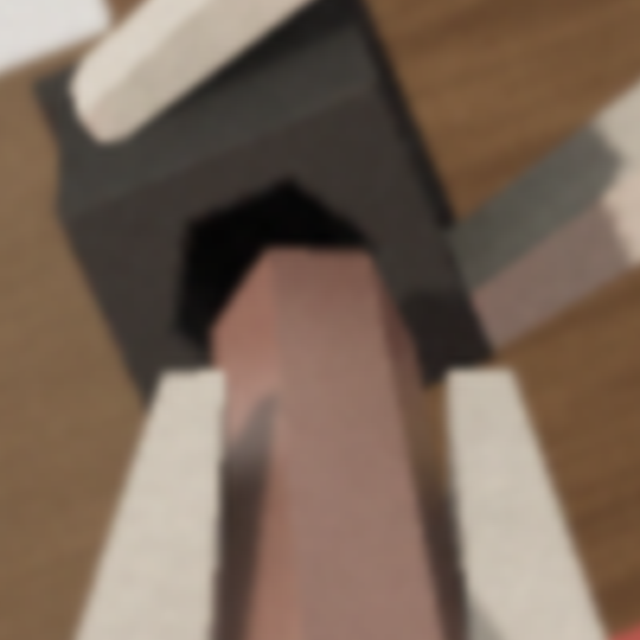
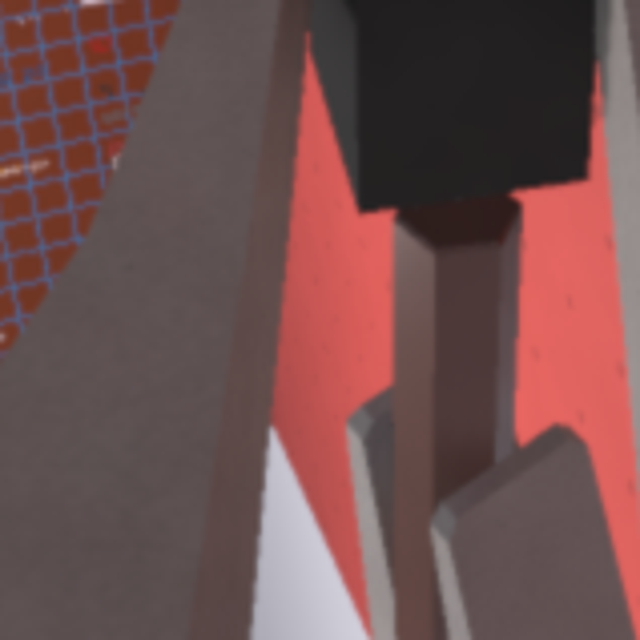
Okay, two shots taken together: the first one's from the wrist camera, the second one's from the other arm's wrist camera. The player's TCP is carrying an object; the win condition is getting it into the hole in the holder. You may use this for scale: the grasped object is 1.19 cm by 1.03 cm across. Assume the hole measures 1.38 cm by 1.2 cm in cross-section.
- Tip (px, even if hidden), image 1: (313, 333)
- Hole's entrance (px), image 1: (279, 289)
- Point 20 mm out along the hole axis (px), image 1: (298, 374)
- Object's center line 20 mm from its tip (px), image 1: (325, 435)
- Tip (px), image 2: (457, 208)
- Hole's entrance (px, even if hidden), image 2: (444, 120)
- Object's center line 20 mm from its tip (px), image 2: (455, 363)
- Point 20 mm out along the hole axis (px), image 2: (442, 290)
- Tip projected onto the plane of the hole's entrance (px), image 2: (459, 127)
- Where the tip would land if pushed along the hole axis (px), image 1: (303, 296)
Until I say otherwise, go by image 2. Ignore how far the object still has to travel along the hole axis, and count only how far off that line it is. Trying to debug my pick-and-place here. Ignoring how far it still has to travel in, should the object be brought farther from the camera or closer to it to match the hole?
Farther
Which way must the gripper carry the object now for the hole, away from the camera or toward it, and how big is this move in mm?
Away from the camera, 1 mm.
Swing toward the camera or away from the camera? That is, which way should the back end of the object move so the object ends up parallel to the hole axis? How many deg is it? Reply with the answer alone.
2° toward
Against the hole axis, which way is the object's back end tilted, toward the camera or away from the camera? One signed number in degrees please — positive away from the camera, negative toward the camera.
2
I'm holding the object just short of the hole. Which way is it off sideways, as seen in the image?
Right.
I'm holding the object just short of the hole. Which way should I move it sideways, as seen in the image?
Left.
